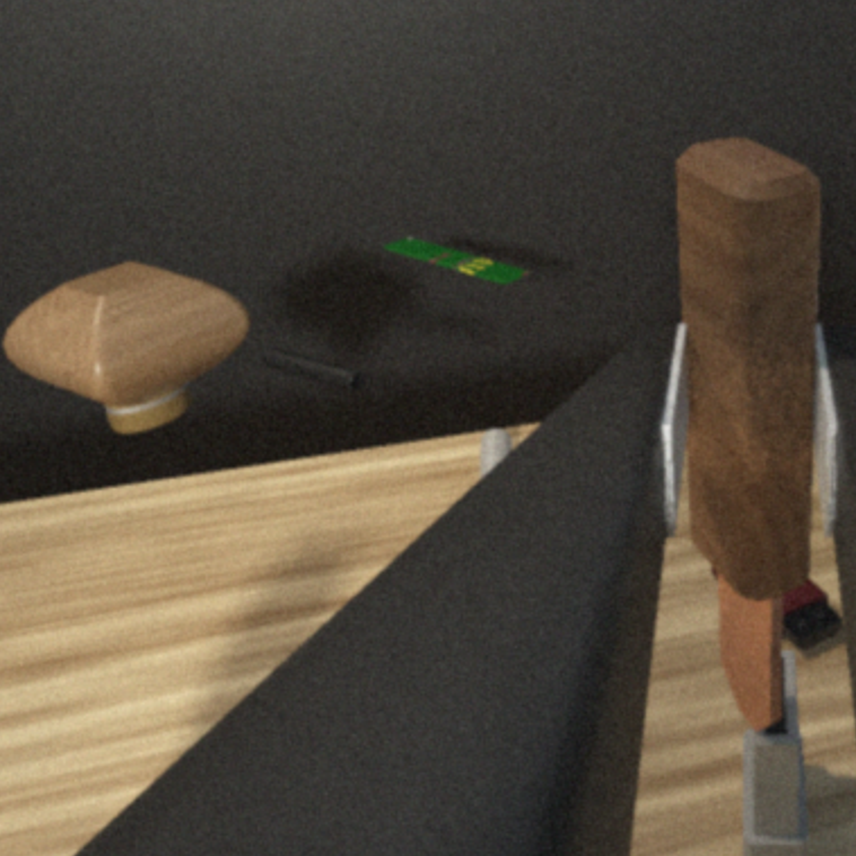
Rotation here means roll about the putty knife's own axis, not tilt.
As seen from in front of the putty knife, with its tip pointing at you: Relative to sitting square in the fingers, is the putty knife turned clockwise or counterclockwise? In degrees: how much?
Clockwise, 32°
